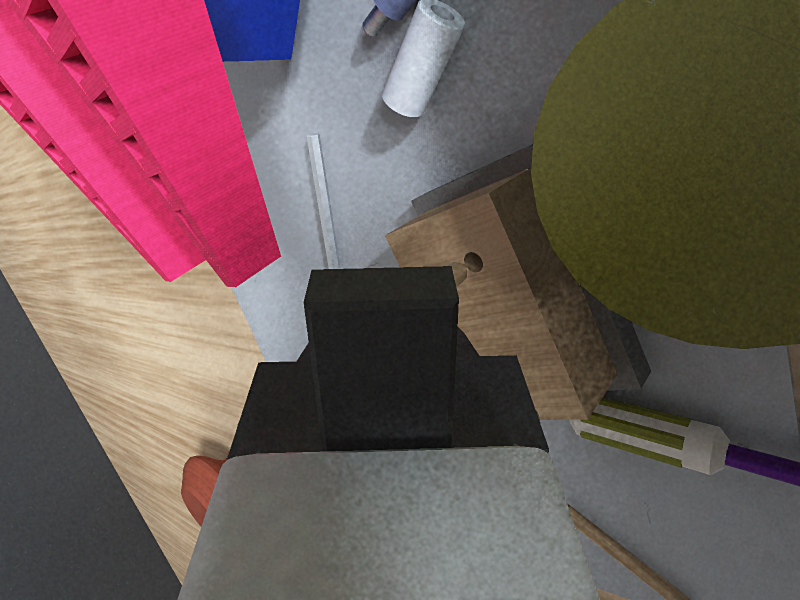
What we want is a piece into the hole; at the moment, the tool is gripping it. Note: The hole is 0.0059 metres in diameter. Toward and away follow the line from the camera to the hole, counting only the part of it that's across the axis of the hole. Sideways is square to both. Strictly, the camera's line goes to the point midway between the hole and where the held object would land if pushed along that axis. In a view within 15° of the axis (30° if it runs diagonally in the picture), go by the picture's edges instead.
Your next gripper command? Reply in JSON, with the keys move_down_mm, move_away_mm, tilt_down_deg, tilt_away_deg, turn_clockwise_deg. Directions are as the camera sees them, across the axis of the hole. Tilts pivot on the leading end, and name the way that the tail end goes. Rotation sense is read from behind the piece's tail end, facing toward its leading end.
{"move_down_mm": 0.6, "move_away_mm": 3.1, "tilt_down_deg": -3, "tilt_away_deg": 4, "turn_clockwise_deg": 0}
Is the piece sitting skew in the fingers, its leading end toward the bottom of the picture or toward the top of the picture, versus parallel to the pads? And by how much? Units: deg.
0°
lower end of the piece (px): (463, 266)
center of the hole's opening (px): (473, 262)
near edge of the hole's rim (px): (480, 257)
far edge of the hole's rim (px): (466, 267)
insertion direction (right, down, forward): [0.62, -0.44, 0.66]
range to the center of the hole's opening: 14.5 cm
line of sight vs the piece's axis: 37°
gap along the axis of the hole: 8 mm
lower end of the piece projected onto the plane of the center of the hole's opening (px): (479, 255)
